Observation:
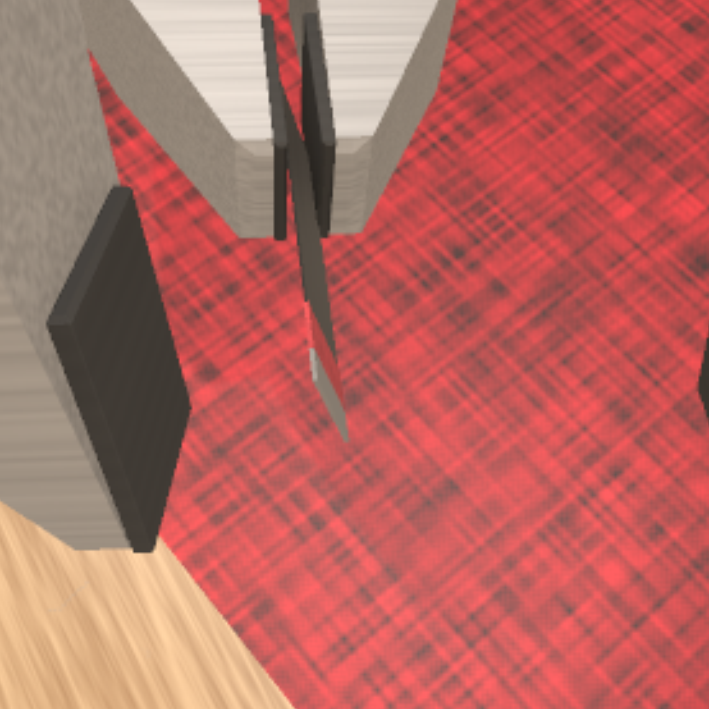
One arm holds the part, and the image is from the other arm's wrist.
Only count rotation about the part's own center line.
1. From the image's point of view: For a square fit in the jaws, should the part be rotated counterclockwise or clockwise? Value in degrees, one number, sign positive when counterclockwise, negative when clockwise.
-16
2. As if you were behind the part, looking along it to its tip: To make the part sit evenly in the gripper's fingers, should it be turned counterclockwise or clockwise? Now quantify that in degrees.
counterclockwise, 16°
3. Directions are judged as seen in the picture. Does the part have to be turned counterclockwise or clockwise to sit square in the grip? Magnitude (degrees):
clockwise, 16°
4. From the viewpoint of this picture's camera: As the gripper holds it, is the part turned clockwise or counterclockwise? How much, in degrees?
counterclockwise, 16°
